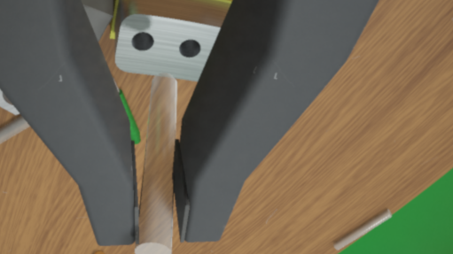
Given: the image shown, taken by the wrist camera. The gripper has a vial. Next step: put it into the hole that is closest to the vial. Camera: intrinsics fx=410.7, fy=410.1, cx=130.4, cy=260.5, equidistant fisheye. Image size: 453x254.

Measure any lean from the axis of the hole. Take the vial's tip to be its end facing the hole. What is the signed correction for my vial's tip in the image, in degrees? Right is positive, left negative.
-7°
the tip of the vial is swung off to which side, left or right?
right
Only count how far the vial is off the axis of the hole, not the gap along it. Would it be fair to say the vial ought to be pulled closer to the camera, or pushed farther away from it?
pushed
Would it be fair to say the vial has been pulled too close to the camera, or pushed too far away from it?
pulled
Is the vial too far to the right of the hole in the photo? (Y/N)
Y
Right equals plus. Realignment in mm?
-5.6 mm
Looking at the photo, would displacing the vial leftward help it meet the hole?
Yes
